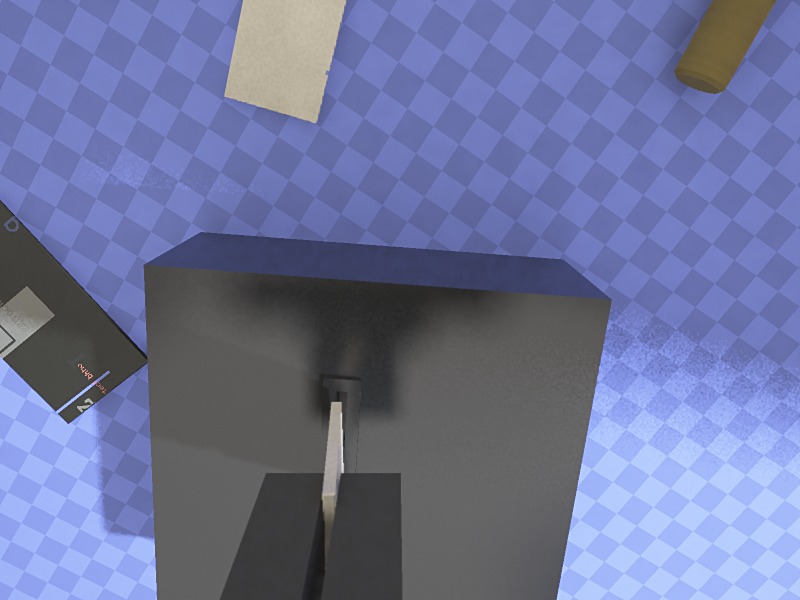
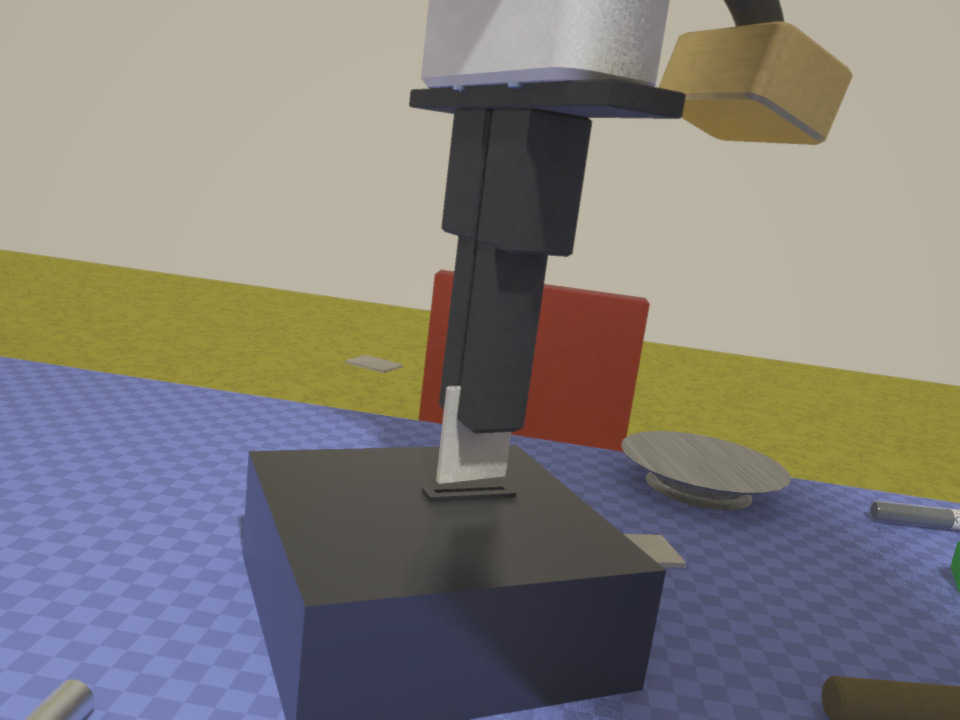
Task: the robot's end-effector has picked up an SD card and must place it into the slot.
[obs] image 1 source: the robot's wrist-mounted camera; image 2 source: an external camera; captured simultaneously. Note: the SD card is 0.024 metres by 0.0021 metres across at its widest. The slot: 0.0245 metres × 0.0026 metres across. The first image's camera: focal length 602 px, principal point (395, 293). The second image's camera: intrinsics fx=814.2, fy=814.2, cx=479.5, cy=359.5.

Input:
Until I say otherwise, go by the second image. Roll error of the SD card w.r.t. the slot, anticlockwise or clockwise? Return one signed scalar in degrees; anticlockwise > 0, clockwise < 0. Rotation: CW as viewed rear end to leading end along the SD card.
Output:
4
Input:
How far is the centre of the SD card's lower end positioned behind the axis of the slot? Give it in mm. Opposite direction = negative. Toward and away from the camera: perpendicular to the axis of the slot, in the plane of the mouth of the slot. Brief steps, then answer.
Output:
The second image: leading end at (471, 479), slot at (469, 489)
The first image: leading end at (338, 450), slot at (338, 440)
Let g be the gap along the axis, d the offset away from the second image's camera, and s the offset to the right in the second image
s ≈ 0.0 mm
In the second image it looks 3.4 mm out along the axis: 0.92 g + 0.38 d = 3.4
In the first image it looks 0.2 mm across the axis (right is positive): -0.95 d + 0.32 s = 0.2
Solving: g = 3.8 mm, d = -0.2 mm
Answer: -0.2
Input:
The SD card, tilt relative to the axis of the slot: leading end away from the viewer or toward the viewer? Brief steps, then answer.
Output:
Leading end at (471, 479)
10 mm back along its center line: (474, 450)
If it were straight, that would be at (475, 449)
The difference has a component of 0.7 px toward the viewer
At about 1.06 px/mm, that's 0.7 / 1.06 = 0.7 mm
Its rear end leans asin(0.7 / 10) = 4° that way, so its leading end points away from the viewer
Answer: Away
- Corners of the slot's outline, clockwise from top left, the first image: (335, 391), (347, 391), (341, 488), (330, 487)
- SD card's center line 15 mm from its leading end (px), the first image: (335, 492)
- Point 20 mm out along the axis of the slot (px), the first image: (329, 493)
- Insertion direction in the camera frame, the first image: [0.00, -0.28, 0.96]
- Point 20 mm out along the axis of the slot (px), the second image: (477, 431)
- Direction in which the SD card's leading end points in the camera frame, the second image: [-0.12, 0.95, 0.29]
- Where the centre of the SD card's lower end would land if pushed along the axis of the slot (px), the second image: (469, 489)
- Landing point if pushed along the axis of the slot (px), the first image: (339, 441)
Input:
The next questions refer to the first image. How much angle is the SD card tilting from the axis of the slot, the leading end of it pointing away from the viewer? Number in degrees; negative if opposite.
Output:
-1
